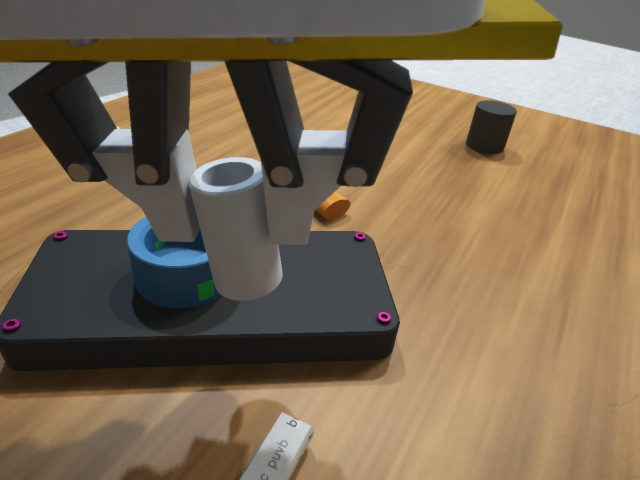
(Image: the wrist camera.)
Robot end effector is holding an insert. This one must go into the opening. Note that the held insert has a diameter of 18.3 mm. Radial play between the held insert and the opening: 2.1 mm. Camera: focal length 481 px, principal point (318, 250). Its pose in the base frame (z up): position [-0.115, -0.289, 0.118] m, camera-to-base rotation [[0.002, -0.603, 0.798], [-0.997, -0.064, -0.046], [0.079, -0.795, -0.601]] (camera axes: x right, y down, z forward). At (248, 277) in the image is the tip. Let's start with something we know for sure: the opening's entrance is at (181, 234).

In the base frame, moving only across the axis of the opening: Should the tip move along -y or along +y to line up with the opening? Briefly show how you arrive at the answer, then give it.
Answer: Move right ≈ -18.0 mm, along [0.21, -0.98, 0.00]
Move farther from the camera ≈ 27.9 mm, along [0.98, 0.21, 0.00]
y: -18.0 × -0.98 + 27.9 × 0.21 = 23.5 mm
=> +y

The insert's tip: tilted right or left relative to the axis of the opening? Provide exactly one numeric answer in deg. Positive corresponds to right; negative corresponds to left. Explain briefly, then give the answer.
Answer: Tip at (248, 277)
30 mm back along its center line: (228, 178)
If it were straight, that would be at (247, 178)
The difference has a component of 18.5 px left
At about 4.36 px/mm, that's 18.5 / 4.36 = 4.2 mm
Its top leans asin(4.2 / 30) = 8° that way, so its tip points right
=> 8

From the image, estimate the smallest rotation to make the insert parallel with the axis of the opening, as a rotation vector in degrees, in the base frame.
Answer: [8, -1, 0]

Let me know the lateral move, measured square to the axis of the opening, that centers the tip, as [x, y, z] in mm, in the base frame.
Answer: [23.4, 23.6, 0.0]

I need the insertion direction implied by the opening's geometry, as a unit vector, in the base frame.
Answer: [0.00, 0.00, -1.00]

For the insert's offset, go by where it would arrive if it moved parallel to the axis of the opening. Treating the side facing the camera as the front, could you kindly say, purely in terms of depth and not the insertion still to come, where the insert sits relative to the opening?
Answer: In front of it

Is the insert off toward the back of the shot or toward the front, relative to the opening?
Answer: Toward the front

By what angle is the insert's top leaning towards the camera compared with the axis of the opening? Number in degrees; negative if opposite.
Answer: -2

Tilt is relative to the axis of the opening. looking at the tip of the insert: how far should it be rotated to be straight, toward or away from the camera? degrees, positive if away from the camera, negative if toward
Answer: +2°
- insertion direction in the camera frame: [-0.08, 0.80, 0.60]
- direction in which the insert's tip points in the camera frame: [0.07, 0.80, 0.59]
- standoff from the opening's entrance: 4.1 mm
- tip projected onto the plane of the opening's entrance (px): (248, 288)
